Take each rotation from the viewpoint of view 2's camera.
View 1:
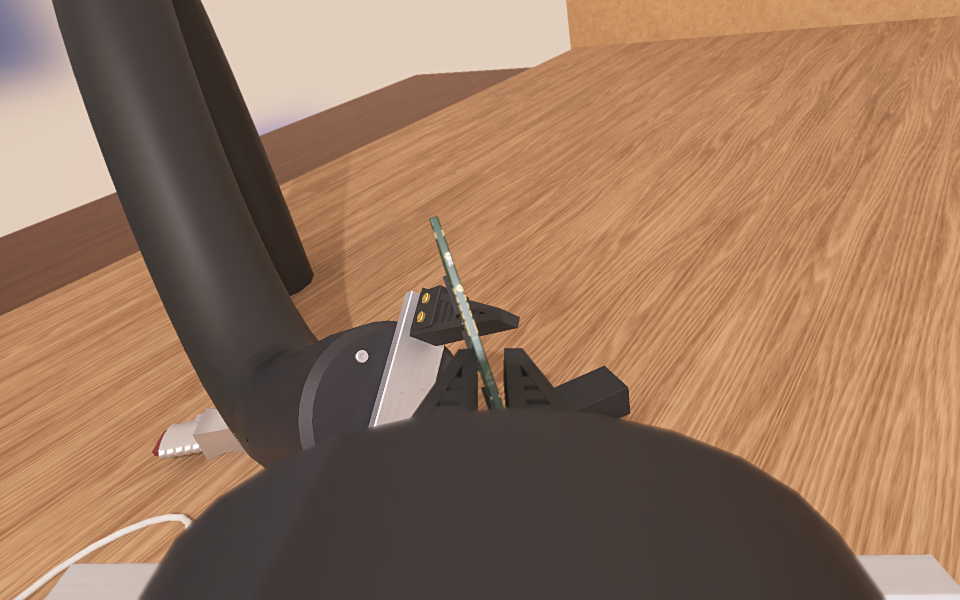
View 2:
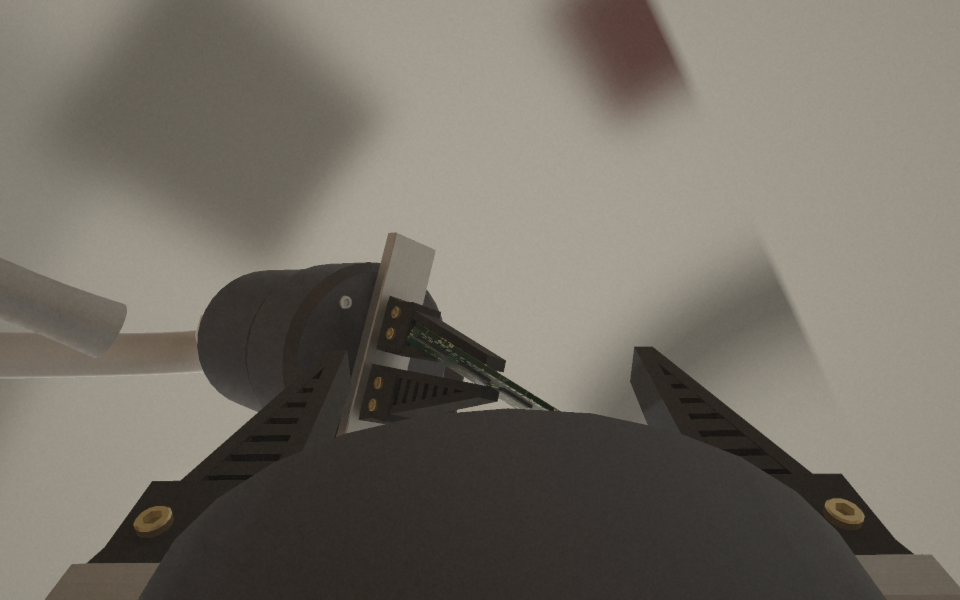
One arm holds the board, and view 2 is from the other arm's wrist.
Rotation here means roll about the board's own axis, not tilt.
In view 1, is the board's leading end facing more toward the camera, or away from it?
Away

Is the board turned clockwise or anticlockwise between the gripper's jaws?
Clockwise
